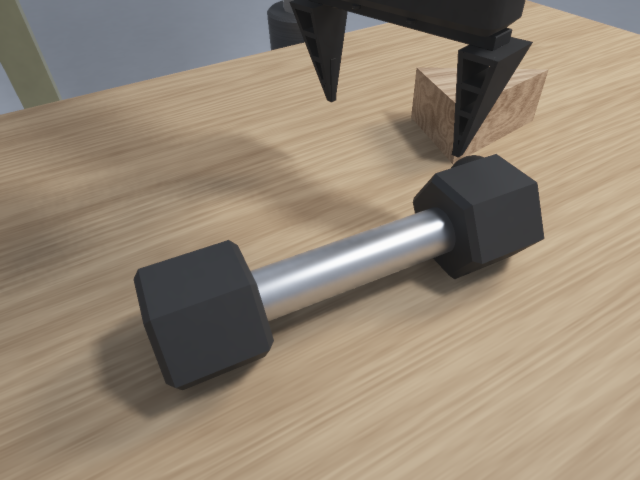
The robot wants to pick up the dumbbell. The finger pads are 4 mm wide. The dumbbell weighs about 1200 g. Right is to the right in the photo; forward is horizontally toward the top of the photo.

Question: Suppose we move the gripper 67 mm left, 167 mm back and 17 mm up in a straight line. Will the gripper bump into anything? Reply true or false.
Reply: true
